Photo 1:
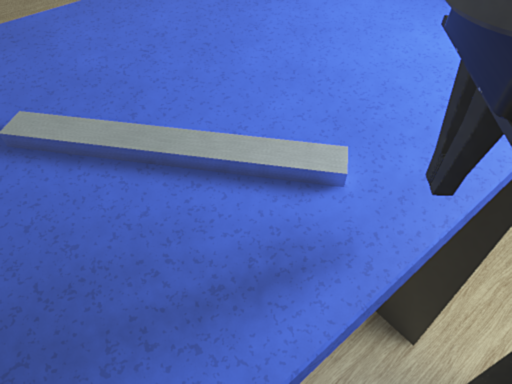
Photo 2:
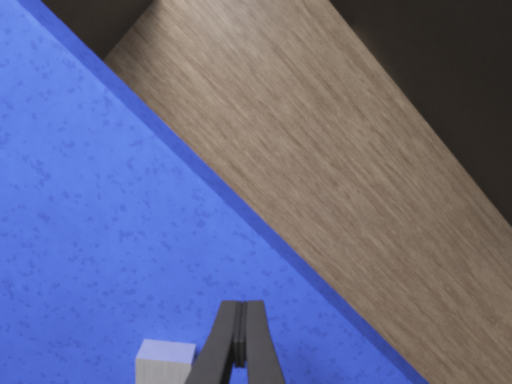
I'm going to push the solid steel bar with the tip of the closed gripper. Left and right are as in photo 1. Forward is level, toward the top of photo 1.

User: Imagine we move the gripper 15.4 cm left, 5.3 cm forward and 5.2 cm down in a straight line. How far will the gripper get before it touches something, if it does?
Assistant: About 8.9 cm
